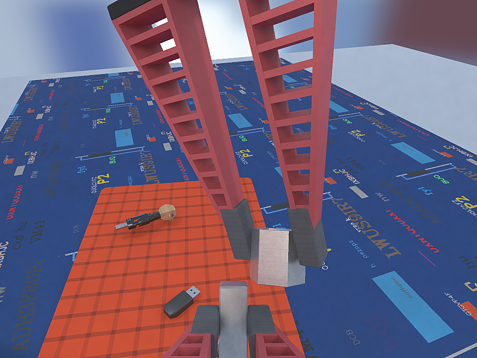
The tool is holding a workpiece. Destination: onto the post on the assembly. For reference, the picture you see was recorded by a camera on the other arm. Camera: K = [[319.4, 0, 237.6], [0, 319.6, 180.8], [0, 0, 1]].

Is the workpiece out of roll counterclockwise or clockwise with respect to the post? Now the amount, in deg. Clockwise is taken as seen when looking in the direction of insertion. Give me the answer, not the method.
17° clockwise
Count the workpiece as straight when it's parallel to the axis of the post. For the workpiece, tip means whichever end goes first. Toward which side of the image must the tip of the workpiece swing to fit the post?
Right
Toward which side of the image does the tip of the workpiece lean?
Left
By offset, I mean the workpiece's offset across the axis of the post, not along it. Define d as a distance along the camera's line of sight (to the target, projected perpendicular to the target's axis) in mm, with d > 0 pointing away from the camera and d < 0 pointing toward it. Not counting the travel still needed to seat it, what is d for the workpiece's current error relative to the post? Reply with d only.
3.2
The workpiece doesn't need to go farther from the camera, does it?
No, it doesn't.
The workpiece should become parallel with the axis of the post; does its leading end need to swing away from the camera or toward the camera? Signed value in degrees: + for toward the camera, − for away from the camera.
0
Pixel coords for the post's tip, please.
(233,283)
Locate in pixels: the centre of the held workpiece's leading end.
(276,281)
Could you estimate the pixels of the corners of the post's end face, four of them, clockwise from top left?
(222,280), (244,280), (245,286), (221,286)
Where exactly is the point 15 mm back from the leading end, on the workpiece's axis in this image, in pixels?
(277,248)
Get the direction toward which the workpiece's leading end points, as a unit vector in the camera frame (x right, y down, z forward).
[-0.04, 0.99, -0.10]
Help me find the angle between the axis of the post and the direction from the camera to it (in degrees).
78
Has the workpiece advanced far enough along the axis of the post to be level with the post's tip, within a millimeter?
Yes
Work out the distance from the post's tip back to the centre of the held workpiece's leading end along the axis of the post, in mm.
0.6
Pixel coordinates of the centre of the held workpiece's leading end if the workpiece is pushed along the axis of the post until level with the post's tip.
(276,282)
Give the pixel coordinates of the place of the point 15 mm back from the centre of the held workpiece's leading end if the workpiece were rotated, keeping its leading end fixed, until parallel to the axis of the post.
(276,248)
